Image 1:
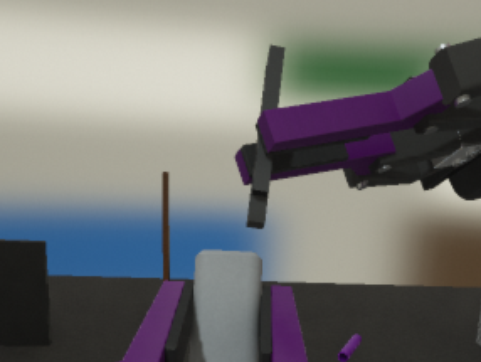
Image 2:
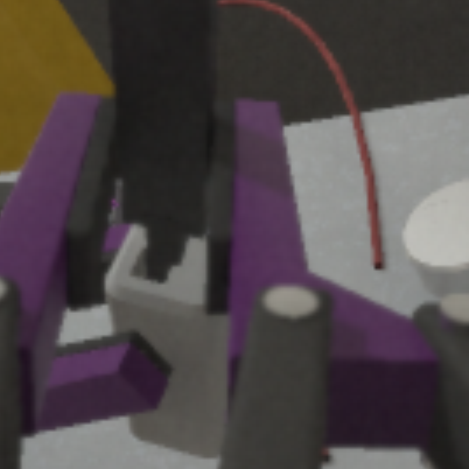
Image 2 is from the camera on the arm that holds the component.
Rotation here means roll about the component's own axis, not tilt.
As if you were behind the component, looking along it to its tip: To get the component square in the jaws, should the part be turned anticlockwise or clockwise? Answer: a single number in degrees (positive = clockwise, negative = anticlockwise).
-12
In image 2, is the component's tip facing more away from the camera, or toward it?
Away
